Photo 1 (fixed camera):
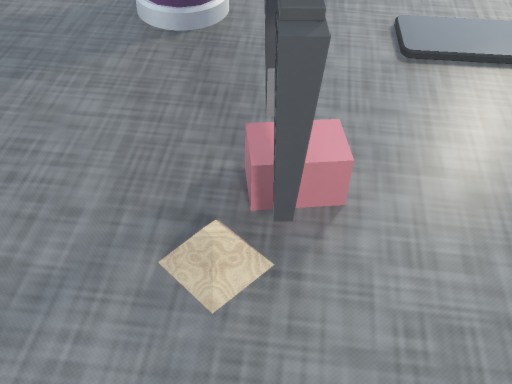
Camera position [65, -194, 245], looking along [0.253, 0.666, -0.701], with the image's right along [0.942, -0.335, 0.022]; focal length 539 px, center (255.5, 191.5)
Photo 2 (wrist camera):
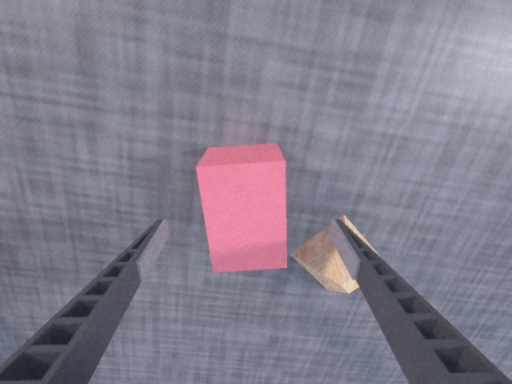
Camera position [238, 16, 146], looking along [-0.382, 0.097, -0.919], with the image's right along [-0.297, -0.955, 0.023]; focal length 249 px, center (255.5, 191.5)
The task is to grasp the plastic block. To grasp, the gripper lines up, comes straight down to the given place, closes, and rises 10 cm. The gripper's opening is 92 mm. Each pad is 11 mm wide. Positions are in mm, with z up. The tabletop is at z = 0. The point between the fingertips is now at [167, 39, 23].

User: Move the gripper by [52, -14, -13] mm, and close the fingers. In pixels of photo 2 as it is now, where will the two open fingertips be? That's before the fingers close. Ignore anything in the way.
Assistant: [157, 126] and [329, 127]

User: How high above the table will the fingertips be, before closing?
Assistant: 10 mm

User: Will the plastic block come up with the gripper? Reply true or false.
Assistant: false

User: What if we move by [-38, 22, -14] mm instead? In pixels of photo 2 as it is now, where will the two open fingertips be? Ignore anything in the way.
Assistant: [168, 270] and [302, 269]

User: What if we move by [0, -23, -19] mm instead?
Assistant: [210, 201] and [355, 201]

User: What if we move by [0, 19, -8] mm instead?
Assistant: [142, 229] and [295, 229]
